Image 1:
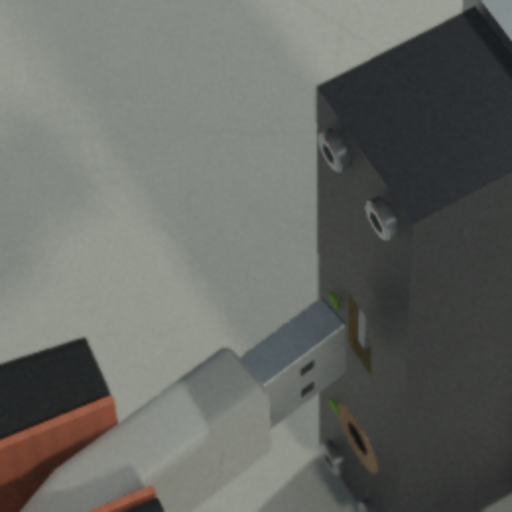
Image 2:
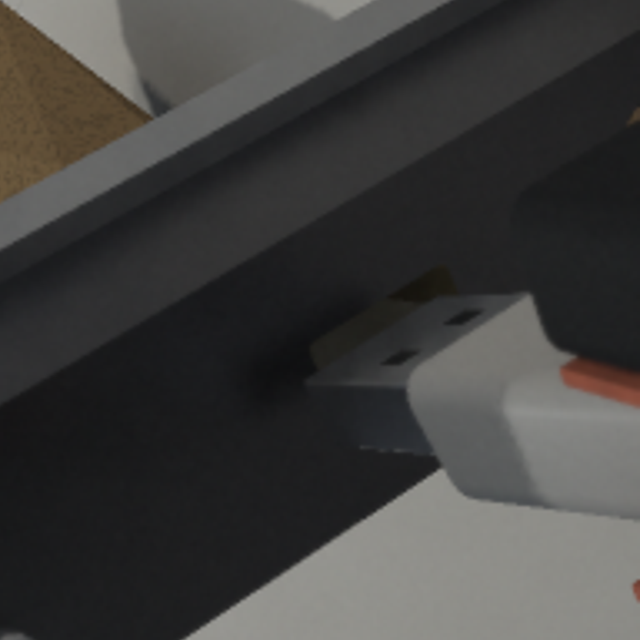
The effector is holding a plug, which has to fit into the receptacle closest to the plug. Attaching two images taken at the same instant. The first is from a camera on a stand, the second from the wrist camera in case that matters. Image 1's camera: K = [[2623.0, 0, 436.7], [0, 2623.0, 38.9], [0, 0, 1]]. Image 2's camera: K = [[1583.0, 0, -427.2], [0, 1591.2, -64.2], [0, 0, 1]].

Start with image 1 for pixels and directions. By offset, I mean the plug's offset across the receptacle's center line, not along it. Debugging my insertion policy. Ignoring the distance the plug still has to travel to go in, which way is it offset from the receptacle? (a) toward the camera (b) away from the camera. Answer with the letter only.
a
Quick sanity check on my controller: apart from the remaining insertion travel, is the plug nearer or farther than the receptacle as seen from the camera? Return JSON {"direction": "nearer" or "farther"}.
{"direction": "nearer"}
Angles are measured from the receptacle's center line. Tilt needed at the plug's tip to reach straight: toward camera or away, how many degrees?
Toward, 3.2°
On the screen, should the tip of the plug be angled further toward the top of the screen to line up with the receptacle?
No
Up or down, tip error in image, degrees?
Up 7.9°
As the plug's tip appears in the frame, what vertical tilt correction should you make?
Tip tilted down
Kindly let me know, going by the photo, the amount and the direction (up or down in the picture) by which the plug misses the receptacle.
Up, 1 mm
